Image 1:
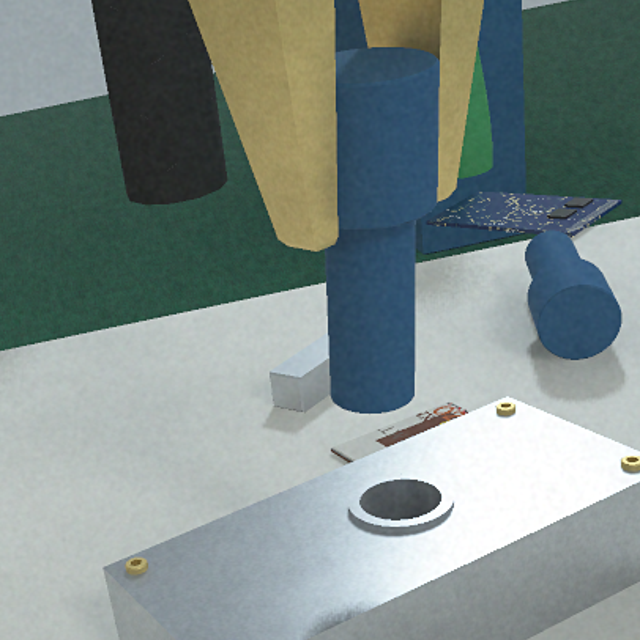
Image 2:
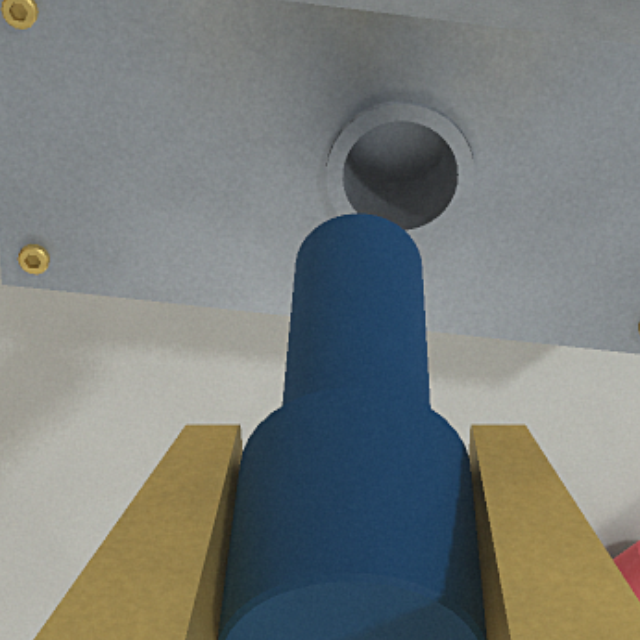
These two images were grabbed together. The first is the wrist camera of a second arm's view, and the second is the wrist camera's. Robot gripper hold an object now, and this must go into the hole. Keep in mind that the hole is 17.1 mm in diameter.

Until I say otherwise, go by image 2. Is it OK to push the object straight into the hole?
Not yet. Swing the object's back end 5 degrees toward the camera, pivoting on its tip. Move the object 5.9 mm right and 0.8 mm toward the camera. Then guide it straight in.

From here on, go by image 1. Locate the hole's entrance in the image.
(400, 499)

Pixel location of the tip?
(372, 393)

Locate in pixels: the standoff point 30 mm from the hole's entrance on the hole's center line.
(389, 369)

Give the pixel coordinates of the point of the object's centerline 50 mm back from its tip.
(368, 142)

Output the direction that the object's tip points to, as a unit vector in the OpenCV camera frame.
[0.12, 0.83, 0.54]

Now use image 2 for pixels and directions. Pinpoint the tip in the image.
(358, 269)

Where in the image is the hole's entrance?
(400, 177)

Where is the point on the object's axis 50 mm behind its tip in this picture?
(353, 556)

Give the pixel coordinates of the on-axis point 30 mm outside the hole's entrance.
(404, 272)

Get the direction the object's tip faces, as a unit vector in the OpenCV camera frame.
[0.01, -0.67, 0.74]

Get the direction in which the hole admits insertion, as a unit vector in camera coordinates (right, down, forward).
[0.01, -0.59, 0.80]

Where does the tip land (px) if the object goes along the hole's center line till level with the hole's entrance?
(360, 183)

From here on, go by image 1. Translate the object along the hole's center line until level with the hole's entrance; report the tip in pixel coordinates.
(383, 511)

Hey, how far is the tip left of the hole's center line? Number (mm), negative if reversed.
3.7

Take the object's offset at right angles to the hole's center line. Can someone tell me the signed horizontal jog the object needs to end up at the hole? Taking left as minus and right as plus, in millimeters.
+3.7 mm
